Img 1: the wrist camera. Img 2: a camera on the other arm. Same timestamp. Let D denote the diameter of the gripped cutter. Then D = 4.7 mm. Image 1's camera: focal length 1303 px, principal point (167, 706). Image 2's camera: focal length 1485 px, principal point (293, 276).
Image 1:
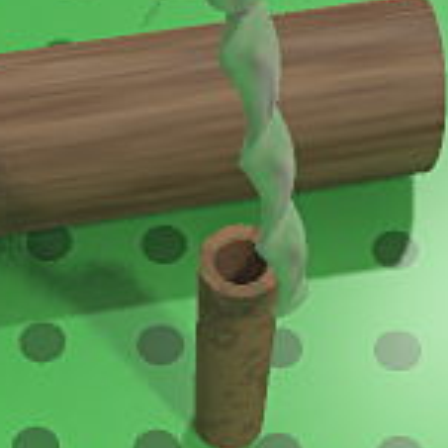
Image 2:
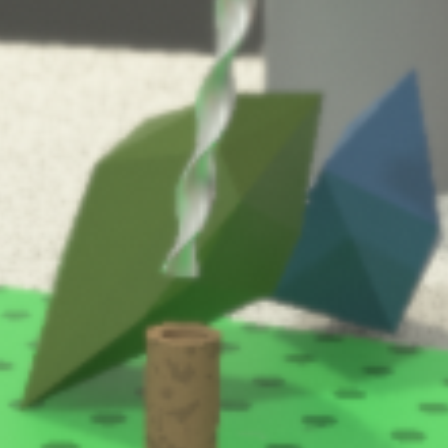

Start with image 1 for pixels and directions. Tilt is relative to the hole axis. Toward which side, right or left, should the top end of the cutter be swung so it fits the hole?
right
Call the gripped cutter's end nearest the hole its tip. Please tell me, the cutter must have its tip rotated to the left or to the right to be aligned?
To the left.
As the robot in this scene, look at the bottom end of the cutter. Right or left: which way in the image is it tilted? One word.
right
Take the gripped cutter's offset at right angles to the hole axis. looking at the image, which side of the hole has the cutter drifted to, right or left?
right
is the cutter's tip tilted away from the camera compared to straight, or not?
yes
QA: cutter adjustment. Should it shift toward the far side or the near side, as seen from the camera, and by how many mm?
Far side, 7.8 mm
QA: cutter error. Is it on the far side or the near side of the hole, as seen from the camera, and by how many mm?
Near side, 7.8 mm
